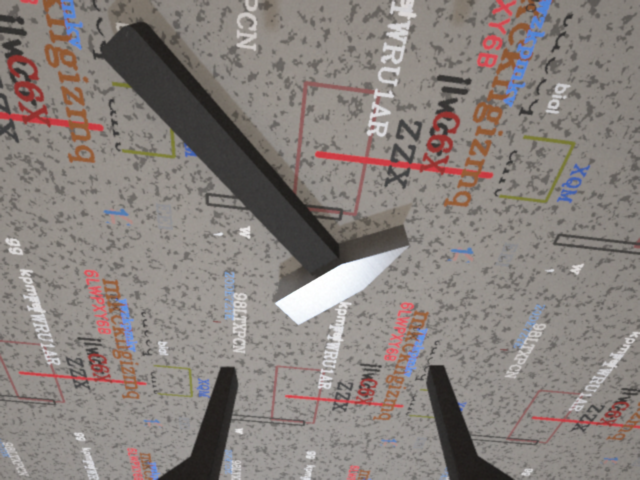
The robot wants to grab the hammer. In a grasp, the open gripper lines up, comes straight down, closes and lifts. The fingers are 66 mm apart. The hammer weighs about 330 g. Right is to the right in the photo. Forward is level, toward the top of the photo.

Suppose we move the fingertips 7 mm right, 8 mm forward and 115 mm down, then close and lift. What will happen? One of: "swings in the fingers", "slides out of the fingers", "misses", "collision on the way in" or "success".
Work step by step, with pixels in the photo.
Open fingertips: [282, 199] and [399, 197]
Their height above the table: 9 mm
Way in: a finger hits the hammer at [273, 213].
Answer: collision on the way in
